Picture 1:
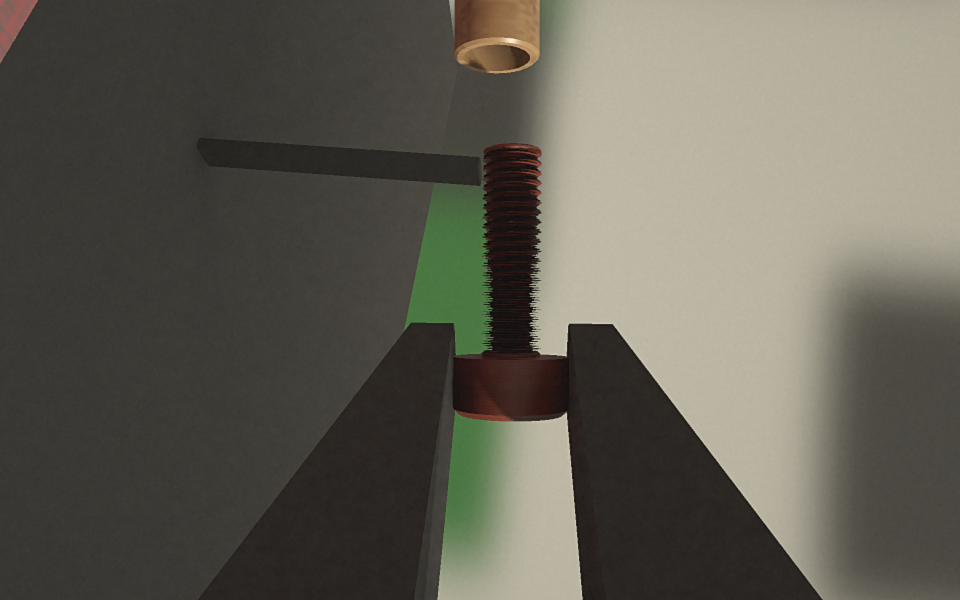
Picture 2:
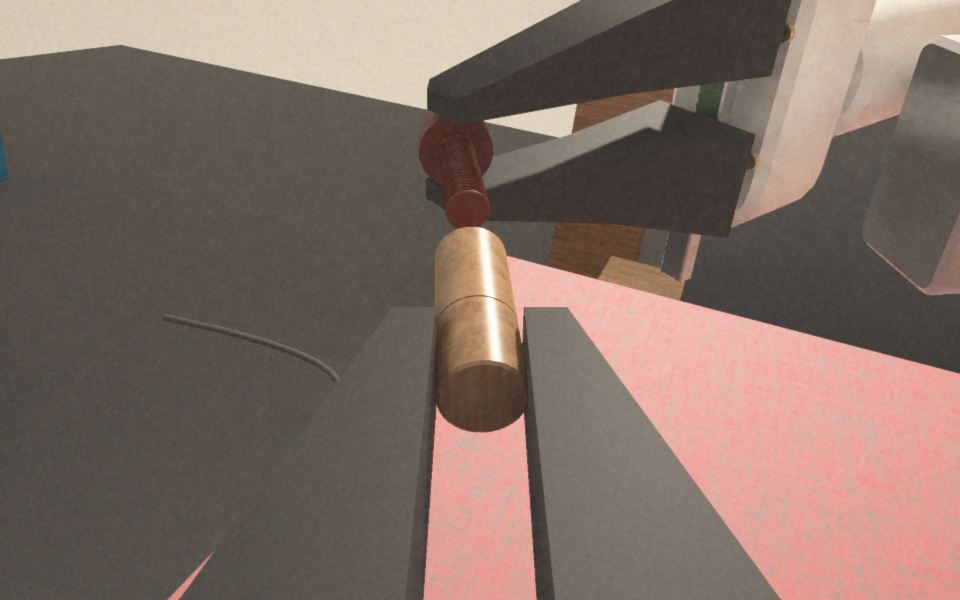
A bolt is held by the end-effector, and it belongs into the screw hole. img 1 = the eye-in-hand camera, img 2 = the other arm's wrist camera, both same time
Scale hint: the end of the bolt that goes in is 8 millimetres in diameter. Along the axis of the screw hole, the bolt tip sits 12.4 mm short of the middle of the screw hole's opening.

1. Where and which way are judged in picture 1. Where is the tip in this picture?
(512, 149)

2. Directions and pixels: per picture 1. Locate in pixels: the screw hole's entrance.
(496, 58)

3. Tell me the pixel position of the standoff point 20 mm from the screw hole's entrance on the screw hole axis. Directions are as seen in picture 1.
(495, 206)

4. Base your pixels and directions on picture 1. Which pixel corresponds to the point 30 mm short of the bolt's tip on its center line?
(510, 376)

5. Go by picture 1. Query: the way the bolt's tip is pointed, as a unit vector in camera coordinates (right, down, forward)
[0.01, -1.00, 0.02]

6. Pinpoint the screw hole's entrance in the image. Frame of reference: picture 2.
(470, 257)

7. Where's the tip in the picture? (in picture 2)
(468, 211)

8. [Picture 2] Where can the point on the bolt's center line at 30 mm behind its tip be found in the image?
(455, 147)

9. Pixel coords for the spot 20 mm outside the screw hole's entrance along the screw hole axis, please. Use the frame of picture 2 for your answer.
(465, 203)

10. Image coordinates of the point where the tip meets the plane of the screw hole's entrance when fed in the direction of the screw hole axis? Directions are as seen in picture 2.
(471, 245)

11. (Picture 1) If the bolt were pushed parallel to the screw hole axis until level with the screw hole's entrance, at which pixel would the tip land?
(512, 58)

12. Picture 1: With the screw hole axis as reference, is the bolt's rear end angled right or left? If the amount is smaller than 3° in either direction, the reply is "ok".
ok

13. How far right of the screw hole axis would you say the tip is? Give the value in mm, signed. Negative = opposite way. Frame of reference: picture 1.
2.1

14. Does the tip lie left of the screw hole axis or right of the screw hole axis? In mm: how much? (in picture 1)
Right, 2.1 mm

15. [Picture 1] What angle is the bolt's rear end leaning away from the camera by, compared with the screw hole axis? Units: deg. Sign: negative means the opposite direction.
3

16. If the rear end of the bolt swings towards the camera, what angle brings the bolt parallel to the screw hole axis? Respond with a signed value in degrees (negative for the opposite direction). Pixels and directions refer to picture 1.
3

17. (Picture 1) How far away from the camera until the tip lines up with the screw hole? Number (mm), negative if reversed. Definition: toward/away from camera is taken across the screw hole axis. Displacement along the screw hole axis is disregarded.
0.0
